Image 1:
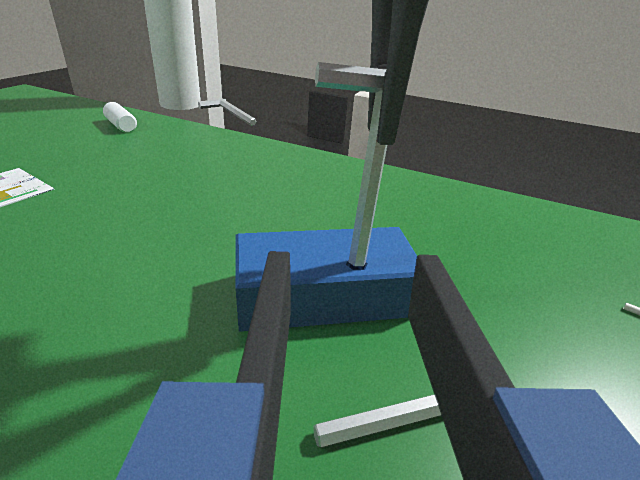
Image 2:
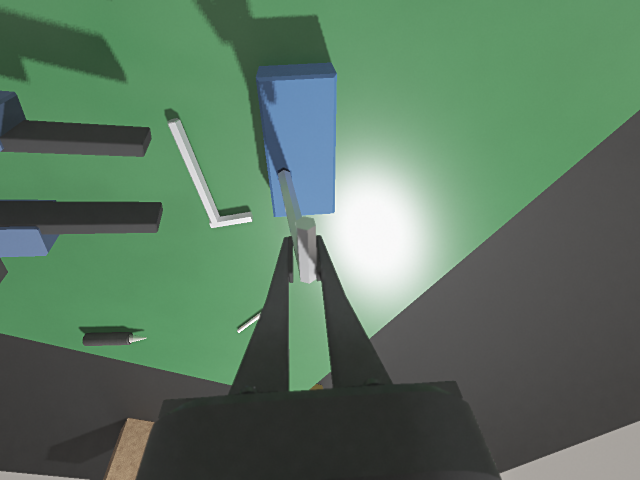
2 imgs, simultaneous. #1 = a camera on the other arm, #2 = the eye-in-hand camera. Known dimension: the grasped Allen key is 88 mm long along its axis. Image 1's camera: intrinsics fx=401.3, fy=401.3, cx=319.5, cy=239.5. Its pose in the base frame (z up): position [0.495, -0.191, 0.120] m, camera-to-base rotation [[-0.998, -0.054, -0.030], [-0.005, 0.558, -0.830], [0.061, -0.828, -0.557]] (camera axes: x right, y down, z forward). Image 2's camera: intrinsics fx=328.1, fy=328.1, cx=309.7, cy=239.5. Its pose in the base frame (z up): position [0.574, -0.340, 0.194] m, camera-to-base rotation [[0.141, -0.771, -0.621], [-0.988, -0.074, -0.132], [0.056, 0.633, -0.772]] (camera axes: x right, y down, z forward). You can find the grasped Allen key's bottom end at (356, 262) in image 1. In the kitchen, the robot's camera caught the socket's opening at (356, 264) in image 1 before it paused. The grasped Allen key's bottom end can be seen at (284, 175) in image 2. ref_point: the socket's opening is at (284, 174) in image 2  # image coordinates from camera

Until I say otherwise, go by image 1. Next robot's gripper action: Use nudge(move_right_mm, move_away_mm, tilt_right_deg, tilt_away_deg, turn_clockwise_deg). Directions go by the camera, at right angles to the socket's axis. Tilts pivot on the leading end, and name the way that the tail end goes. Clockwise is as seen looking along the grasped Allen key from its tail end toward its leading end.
nudge(0.0, 0.0, -2, -9, 0)
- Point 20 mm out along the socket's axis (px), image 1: (361, 229)
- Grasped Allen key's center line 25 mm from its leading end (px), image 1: (365, 216)
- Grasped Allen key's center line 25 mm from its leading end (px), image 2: (289, 197)
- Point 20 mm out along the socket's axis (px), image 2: (283, 190)
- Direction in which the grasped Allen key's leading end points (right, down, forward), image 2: [-0.19, -0.67, 0.71]
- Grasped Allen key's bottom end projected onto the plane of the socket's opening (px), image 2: (284, 174)
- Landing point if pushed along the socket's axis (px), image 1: (356, 264)

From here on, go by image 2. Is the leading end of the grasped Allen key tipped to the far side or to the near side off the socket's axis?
Near side
